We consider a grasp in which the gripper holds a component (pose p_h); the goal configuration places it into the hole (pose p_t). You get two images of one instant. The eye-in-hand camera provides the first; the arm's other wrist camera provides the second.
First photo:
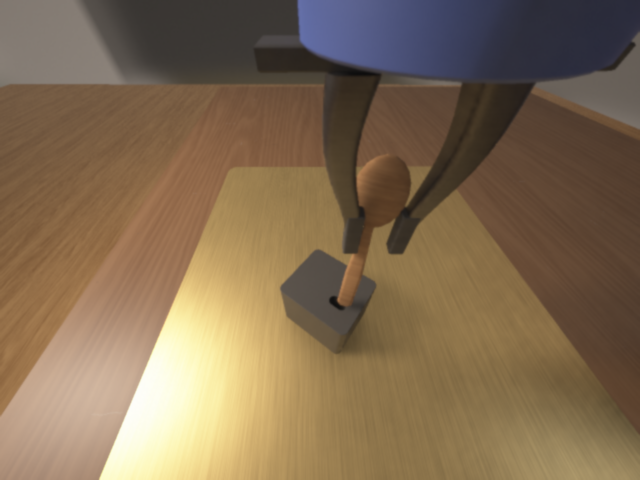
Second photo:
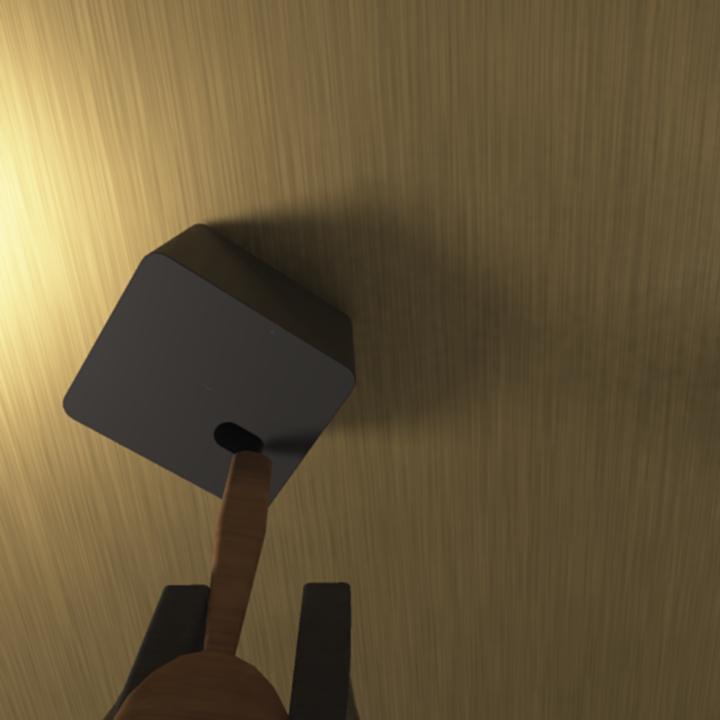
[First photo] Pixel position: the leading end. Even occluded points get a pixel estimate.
(343, 304)
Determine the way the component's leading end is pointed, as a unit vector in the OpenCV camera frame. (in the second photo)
[-0.09, -0.25, 0.96]
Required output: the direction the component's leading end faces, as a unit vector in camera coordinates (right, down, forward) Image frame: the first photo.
[-0.09, 0.71, 0.69]
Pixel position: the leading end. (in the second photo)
(253, 456)
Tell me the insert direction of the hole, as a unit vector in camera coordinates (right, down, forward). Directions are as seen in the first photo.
[-0.02, 0.65, 0.76]
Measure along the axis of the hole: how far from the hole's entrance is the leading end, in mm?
4.4 mm
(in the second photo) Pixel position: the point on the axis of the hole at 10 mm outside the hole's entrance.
(234, 456)
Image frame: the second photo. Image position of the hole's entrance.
(239, 441)
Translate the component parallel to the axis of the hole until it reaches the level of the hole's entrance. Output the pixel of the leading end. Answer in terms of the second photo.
(255, 449)
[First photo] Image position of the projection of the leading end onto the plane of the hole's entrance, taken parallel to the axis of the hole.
(343, 306)
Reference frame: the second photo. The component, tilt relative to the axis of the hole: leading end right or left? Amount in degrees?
2° left
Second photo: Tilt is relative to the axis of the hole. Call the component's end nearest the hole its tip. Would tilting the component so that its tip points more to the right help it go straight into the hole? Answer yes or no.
yes
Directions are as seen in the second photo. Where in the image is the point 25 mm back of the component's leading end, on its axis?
(247, 493)
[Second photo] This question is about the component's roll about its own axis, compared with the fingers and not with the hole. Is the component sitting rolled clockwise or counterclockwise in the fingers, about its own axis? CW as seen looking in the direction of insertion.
clockwise
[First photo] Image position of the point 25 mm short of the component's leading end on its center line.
(349, 287)
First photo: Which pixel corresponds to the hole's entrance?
(337, 302)
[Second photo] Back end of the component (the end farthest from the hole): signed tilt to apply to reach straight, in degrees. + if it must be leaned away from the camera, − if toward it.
6°
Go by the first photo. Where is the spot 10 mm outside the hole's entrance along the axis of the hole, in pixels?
(338, 297)
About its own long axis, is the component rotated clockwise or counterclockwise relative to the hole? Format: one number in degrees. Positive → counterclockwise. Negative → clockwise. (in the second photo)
19
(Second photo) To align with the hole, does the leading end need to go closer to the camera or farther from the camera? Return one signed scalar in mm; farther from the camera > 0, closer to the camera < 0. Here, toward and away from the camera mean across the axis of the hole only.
-1.3
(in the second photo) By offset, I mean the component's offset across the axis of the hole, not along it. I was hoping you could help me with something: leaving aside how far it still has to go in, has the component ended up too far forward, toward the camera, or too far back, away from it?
back
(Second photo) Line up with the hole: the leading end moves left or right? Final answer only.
left
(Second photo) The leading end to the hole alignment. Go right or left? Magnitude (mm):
5.5 mm left
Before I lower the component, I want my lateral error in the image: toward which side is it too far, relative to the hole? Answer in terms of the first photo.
The right.
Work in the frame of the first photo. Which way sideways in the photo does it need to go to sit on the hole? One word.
left
